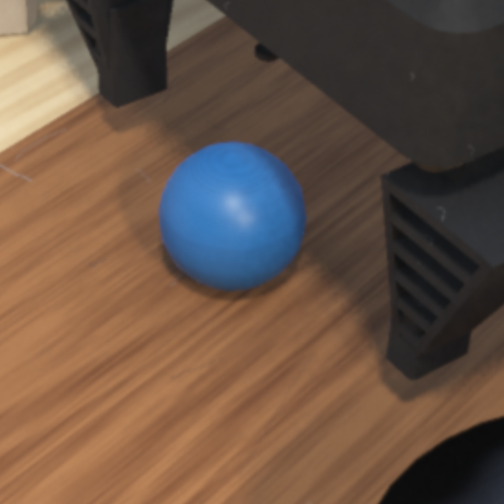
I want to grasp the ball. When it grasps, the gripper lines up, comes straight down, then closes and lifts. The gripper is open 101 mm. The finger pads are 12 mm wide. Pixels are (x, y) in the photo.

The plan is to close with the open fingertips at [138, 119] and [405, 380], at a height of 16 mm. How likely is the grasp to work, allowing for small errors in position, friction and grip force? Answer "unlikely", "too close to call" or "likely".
likely
